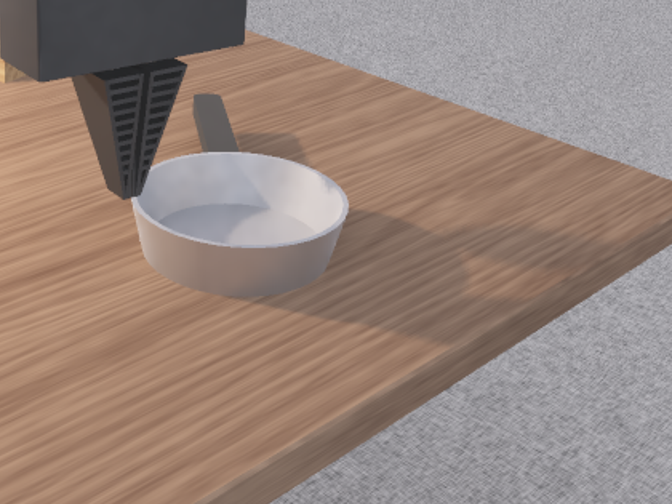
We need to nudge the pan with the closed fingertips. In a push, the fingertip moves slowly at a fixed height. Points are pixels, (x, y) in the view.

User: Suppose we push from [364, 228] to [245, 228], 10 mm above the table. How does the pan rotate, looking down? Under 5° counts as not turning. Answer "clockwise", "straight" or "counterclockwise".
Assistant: straight
